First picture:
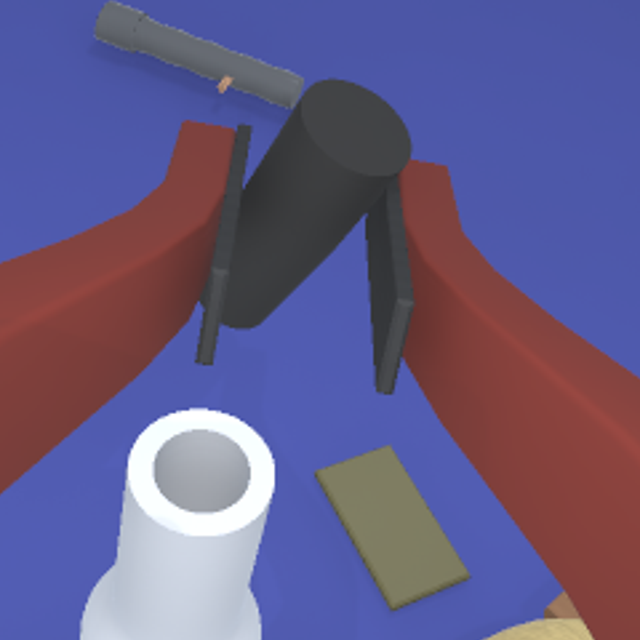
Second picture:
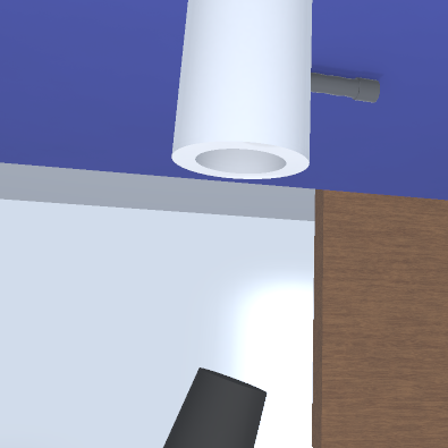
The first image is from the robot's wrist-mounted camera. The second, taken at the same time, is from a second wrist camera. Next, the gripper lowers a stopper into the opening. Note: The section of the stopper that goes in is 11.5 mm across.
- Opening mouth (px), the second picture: [241, 162]
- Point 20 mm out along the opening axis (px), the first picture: [220, 370]
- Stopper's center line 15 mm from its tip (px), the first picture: [290, 216]
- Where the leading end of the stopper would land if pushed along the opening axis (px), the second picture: [245, 172]
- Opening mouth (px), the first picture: [202, 470]
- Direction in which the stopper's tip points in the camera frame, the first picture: [-0.45, 0.61, 0.66]
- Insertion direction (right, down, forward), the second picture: [0.02, -0.93, 0.36]
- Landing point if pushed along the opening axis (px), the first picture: [207, 433]
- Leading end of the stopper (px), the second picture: [233, 380]
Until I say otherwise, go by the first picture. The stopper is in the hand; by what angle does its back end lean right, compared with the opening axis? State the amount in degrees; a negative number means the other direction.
+17
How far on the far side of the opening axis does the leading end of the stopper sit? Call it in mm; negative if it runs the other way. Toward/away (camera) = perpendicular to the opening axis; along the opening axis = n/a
+5.5
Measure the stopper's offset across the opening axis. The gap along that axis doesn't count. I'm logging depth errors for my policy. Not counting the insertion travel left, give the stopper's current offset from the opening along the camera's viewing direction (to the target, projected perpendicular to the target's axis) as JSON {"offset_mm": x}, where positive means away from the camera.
{"offset_mm": 5.5}
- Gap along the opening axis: 26.7 mm
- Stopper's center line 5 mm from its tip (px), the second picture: [218, 422]
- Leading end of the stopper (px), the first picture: [233, 295]
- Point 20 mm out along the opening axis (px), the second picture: [231, 321]
